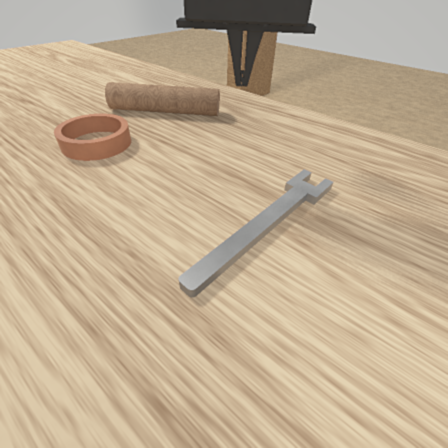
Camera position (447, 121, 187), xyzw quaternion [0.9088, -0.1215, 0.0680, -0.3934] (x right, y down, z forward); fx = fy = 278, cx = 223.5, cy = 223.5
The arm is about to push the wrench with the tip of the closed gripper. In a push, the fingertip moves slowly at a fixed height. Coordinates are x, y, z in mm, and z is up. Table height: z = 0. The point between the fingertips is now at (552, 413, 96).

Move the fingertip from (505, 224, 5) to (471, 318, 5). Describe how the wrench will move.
It slides, and turns clockwise by about 30° (seen from above).
